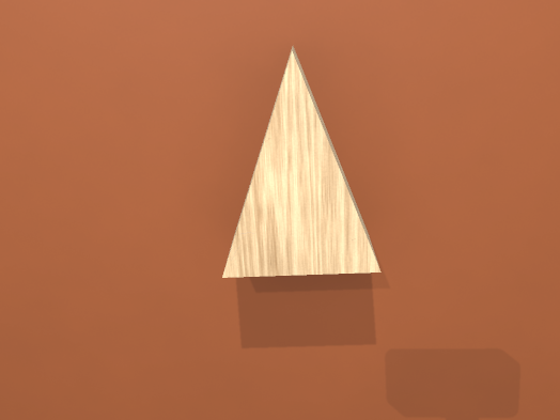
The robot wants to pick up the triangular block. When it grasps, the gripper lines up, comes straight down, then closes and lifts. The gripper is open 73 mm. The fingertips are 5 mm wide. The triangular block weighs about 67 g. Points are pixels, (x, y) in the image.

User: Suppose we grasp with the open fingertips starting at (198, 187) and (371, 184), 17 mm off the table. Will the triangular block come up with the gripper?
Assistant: Yes.
